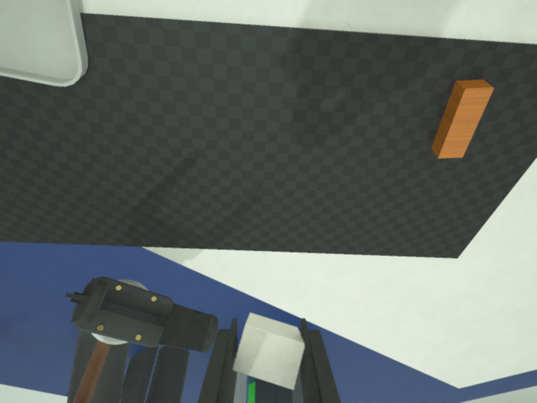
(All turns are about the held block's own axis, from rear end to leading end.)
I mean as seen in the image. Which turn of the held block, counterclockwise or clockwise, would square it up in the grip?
Counterclockwise
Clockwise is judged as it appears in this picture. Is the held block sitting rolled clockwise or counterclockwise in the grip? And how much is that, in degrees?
Clockwise, 16 degrees
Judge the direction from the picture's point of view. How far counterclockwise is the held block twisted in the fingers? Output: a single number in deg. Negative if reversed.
-16
